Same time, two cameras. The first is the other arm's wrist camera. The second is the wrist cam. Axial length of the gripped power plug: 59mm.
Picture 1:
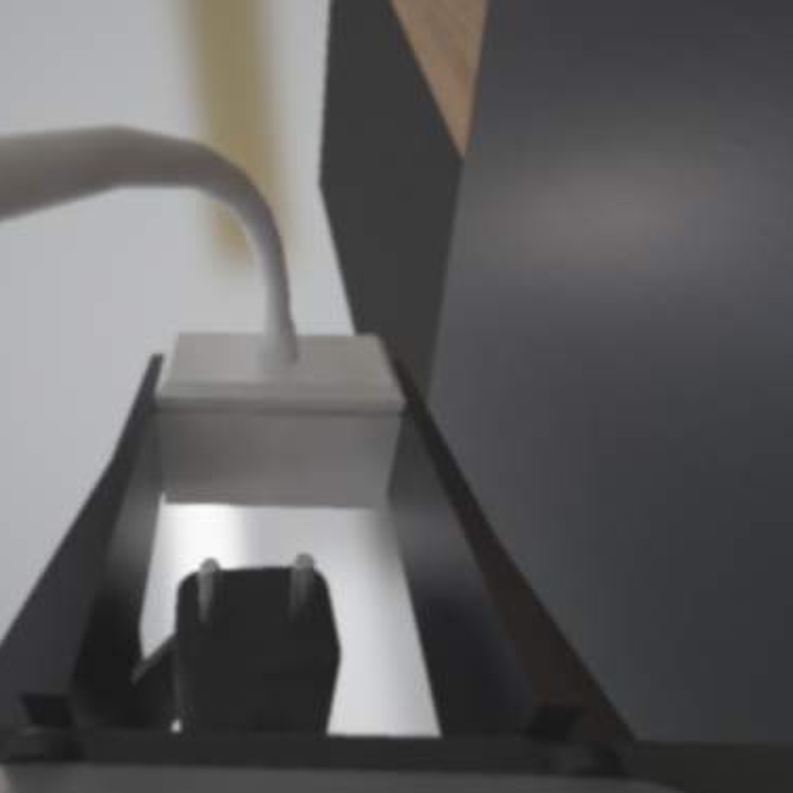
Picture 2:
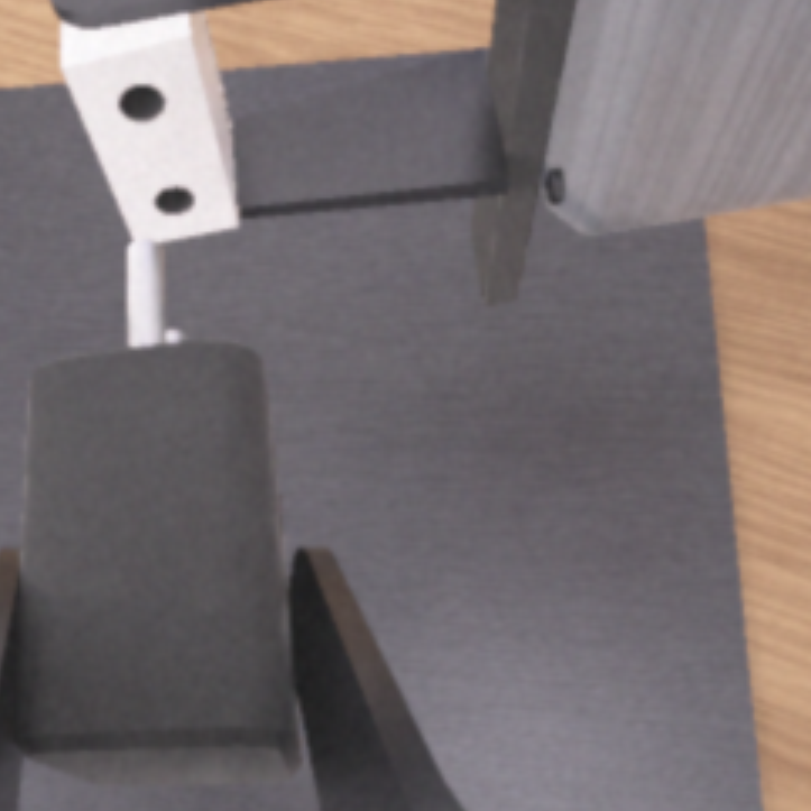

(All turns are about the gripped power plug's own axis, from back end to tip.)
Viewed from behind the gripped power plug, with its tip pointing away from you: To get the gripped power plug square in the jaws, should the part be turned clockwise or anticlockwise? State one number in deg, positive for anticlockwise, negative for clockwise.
-12
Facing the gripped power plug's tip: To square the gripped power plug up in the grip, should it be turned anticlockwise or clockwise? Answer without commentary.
Anticlockwise
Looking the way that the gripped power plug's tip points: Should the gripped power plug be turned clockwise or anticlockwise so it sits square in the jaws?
Clockwise
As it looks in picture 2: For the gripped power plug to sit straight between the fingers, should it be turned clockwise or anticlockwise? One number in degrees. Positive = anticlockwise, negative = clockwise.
-12
